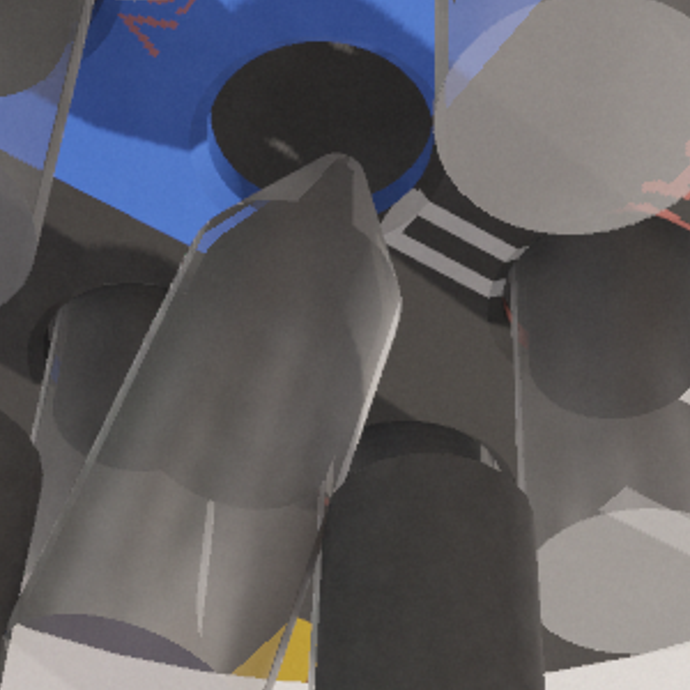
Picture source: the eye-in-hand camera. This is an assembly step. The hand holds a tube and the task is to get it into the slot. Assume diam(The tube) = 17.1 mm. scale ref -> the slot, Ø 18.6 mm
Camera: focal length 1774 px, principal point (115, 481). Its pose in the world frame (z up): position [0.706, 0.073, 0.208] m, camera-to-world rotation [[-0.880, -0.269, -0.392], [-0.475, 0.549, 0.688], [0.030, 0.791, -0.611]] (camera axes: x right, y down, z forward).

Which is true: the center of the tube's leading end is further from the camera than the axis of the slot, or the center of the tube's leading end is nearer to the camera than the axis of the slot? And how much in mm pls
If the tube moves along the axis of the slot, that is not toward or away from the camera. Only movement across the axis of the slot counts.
2.2 mm further

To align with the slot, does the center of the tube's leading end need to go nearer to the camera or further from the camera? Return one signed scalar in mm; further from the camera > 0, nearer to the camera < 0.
-2.2

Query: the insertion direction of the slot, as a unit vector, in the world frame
[-0.17, 0.00, -0.99]

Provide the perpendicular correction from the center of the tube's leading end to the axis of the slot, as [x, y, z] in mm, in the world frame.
[2.7, -0.9, -0.5]

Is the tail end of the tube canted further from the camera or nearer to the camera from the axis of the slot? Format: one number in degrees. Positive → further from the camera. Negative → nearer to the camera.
-1

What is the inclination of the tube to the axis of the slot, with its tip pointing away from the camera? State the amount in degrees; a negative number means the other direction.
+1

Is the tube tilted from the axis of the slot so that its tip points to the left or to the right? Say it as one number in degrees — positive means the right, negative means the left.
+12

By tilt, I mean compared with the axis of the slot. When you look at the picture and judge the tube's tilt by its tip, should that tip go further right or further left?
The tip should go further left.

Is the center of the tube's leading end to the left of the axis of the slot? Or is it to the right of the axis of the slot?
right

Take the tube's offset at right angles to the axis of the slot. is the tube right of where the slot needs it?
yes
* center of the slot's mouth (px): (318, 147)
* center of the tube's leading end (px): (339, 174)
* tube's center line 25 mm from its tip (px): (257, 372)
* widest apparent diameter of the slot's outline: 227 px
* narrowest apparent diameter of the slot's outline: 184 px
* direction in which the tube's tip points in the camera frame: [0.32, -0.69, 0.65]

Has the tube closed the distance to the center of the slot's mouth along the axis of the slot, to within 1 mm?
yes
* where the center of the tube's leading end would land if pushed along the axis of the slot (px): (339, 170)
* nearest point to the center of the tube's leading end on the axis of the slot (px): (318, 152)
